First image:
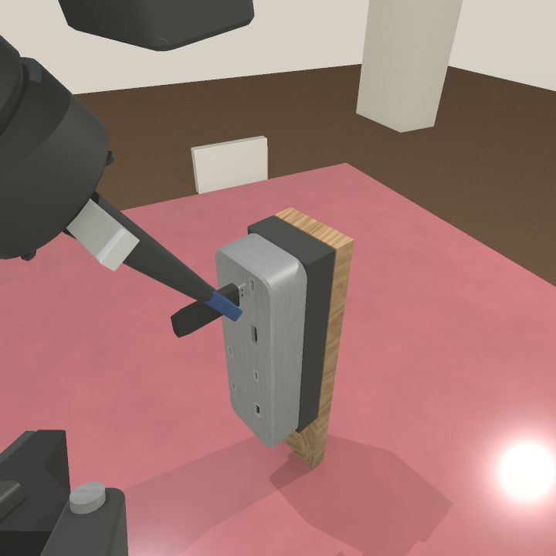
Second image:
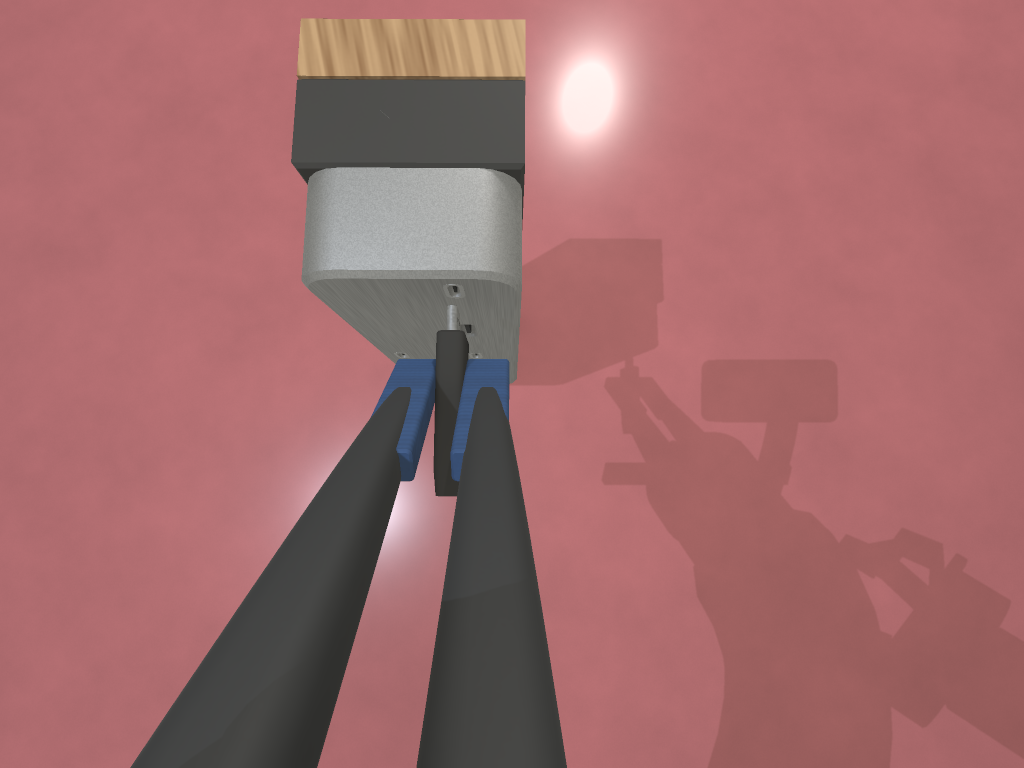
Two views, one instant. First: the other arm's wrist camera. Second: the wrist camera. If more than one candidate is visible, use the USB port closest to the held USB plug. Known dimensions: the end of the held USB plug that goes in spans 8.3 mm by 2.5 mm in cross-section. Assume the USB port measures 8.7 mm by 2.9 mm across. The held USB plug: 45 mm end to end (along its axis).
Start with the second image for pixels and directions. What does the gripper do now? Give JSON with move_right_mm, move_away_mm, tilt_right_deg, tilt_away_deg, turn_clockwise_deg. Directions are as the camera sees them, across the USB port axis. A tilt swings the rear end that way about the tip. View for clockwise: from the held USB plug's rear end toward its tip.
{"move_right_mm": 0.1, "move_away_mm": -0.1, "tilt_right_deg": 0, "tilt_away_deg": 0, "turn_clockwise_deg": 0}
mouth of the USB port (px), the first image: (252, 285)
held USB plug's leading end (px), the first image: (245, 289)
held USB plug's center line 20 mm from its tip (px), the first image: (216, 304)
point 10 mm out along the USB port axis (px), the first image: (238, 293)
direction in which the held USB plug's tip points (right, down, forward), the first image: [0.74, -0.41, 0.54]
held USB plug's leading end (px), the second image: (453, 309)
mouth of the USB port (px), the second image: (454, 291)
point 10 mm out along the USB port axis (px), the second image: (453, 330)
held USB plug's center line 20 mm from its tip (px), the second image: (452, 389)
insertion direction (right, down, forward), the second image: [0.00, -0.99, 0.15]
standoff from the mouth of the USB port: 0.005 m
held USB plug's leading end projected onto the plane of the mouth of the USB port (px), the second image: (454, 291)
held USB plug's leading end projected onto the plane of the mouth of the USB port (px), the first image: (252, 285)
